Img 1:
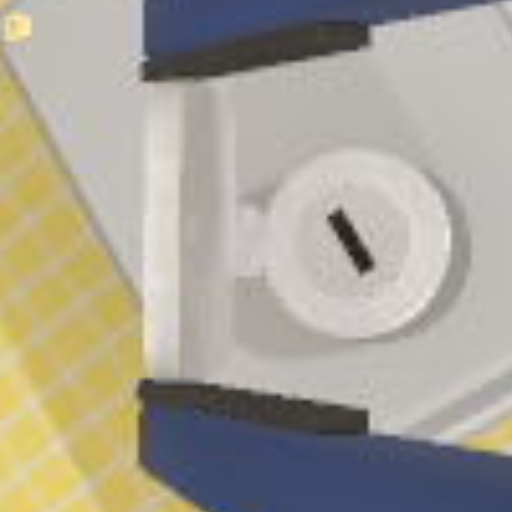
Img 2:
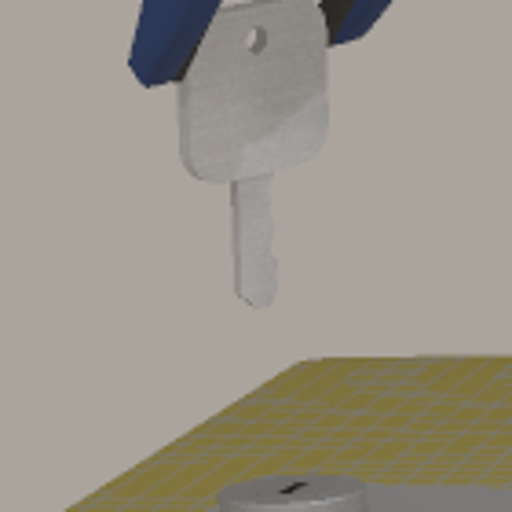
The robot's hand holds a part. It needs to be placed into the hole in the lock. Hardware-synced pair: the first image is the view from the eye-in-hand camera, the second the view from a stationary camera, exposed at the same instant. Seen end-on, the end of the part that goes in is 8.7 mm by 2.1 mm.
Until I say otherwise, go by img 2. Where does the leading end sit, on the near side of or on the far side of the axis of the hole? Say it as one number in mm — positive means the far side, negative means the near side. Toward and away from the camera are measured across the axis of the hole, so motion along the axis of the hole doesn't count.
+0.4

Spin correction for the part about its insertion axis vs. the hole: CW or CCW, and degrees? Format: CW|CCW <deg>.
CCW 33

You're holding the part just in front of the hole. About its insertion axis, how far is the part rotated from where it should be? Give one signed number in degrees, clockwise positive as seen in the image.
+33°

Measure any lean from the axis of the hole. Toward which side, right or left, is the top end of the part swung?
right

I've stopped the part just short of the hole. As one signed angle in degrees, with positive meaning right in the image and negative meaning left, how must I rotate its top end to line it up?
-2°

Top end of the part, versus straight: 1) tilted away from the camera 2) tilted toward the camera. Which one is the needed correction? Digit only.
1
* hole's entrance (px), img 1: [351, 241]
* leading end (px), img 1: [255, 237]
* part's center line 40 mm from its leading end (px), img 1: [184, 231]
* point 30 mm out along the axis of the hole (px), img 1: [276, 216]
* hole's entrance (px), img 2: [292, 488]
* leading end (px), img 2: [260, 306]
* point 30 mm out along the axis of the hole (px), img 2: [281, 307]
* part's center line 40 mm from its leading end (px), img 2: [252, 64]
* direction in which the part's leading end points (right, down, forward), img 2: [0.03, 0.91, 0.41]
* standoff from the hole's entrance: 30.3 mm
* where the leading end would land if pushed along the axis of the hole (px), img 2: [272, 489]
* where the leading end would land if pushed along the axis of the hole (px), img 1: [333, 260]

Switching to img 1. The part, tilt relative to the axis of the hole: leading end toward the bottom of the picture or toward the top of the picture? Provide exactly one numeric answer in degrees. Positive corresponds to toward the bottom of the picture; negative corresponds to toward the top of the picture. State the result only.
-2

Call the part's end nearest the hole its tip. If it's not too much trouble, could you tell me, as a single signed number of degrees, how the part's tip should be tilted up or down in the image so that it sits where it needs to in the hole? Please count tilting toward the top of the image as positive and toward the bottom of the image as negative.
-2°

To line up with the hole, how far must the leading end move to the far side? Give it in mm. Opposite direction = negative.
-1.4

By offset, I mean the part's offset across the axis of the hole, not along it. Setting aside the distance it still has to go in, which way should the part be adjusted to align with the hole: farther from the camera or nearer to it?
Nearer

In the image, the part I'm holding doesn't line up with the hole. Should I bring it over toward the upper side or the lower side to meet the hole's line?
upper

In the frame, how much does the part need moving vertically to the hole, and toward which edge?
3.0 mm, toward the top edge
